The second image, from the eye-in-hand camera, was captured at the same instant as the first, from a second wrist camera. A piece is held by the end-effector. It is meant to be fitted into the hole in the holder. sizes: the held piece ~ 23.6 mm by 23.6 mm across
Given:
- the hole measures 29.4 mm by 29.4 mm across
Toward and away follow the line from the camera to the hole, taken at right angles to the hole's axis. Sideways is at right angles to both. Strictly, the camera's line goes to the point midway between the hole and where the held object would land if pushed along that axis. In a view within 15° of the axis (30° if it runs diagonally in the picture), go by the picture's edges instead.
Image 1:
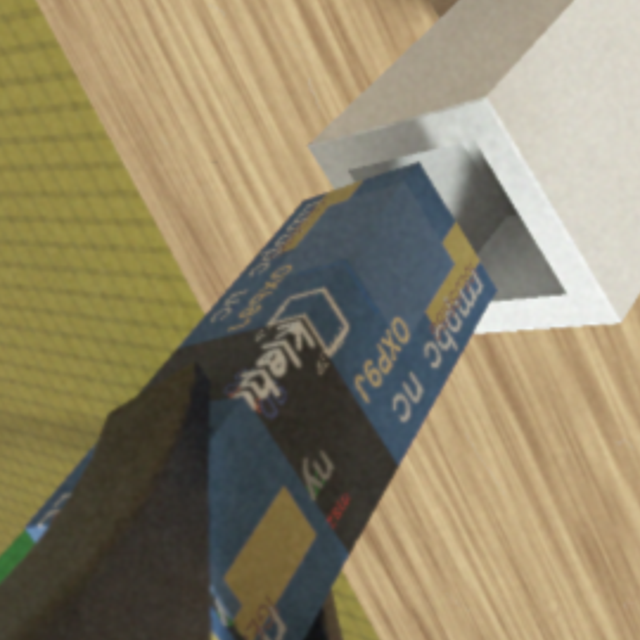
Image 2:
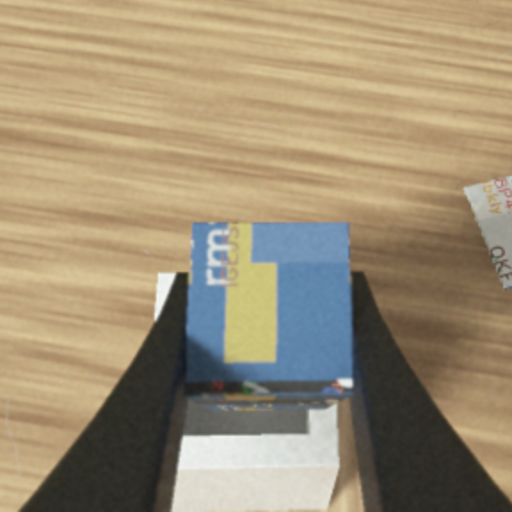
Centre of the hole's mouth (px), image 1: (453, 229)
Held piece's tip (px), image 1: (398, 242)
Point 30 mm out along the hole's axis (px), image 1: (351, 351)
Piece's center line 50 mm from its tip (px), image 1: (238, 470)
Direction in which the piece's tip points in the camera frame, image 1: [0.47, -0.44, 0.77]
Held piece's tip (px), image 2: (269, 349)
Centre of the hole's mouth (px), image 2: (243, 363)
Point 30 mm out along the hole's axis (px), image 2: (238, 321)
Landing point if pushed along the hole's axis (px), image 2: (270, 364)
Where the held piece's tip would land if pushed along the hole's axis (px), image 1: (435, 199)

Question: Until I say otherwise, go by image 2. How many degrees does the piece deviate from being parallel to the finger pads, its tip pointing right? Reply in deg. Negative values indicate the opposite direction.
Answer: 0

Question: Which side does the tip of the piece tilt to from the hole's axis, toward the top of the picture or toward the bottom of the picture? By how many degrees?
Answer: Up, 11 deg

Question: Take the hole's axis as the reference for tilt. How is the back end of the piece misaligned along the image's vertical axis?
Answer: Tilted down

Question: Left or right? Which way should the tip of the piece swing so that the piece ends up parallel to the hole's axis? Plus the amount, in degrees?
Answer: Right, 1 deg
